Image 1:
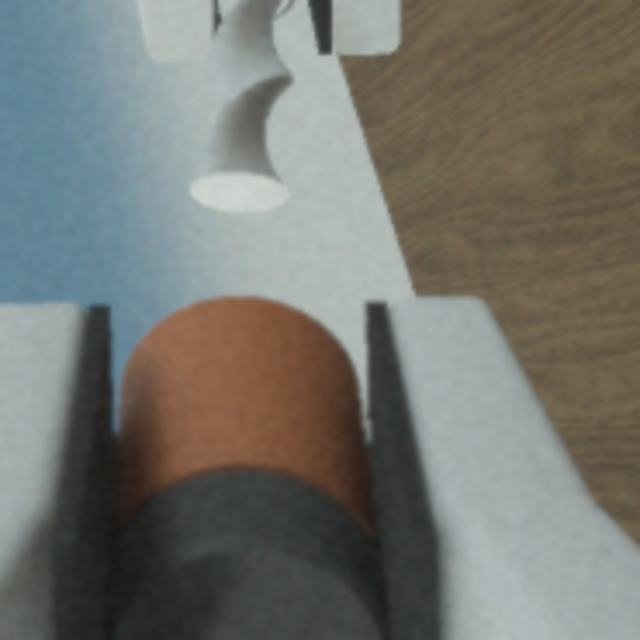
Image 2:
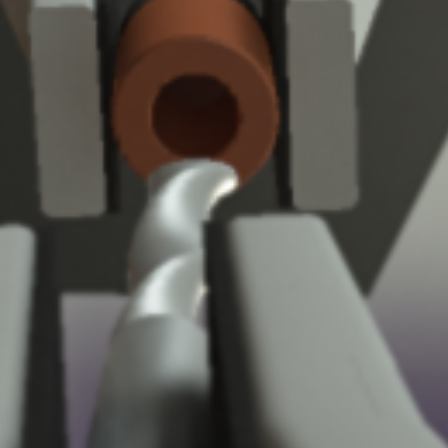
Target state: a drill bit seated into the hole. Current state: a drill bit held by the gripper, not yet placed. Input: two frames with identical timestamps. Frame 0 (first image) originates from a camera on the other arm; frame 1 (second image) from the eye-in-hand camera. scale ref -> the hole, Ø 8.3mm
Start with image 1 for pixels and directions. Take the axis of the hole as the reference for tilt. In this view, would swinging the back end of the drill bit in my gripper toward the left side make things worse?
No
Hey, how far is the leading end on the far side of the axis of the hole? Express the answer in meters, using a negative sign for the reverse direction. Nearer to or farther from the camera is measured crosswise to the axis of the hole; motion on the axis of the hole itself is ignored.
-0.002
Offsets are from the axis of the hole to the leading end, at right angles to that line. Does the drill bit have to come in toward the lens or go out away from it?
out
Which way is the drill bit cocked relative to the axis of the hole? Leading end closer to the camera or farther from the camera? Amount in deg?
Farther, 1°
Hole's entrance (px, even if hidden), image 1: (240,398)
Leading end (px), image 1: (239,192)
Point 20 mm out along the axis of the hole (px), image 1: (235,237)
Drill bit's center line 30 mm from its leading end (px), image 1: (254,19)
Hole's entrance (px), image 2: (195,117)
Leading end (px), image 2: (192,180)
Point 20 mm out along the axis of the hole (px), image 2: (197,192)
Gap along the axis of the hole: 0.023 m
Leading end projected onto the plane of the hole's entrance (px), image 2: (189,95)
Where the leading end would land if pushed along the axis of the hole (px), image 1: (245,369)
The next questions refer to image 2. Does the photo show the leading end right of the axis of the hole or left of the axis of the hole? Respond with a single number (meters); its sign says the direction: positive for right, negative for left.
0.000
